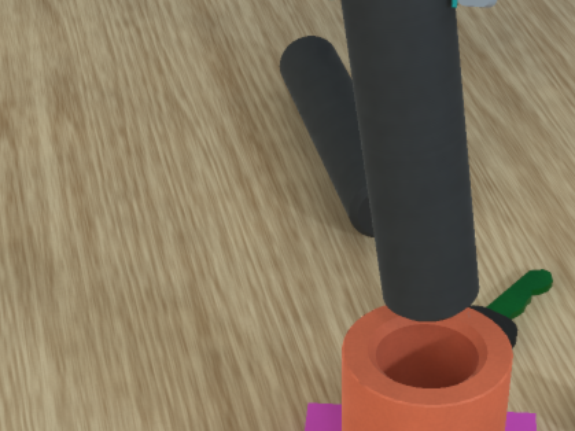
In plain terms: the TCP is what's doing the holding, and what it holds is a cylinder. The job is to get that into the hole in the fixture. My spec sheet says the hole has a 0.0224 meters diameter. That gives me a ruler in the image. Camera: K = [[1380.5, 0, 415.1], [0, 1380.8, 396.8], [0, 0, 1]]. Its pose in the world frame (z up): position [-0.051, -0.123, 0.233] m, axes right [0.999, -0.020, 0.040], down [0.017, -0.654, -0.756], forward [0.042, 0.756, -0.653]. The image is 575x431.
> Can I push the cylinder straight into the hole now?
No. Swing the cylinder's back end 8 degrees to the right, pivoting on its bottom. Shift the cylinder 2 mm nearer to the camera. Then slide it straight in.
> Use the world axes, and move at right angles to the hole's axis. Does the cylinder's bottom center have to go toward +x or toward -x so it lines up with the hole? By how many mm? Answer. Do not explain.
0 mm
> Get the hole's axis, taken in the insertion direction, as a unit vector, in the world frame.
[0.00, 0.00, -1.00]
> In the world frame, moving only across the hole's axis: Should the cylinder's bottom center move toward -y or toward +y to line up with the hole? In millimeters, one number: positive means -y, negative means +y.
+2
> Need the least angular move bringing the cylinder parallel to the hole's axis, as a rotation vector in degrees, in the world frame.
[0, 8, 0]
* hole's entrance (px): (427, 349)
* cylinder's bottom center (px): (431, 298)
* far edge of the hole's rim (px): (429, 318)
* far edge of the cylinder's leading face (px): (433, 275)
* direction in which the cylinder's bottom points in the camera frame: [0.10, 0.76, 0.65]
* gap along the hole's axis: 12 mm
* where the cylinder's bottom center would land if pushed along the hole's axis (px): (429, 343)
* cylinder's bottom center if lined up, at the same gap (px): (430, 304)
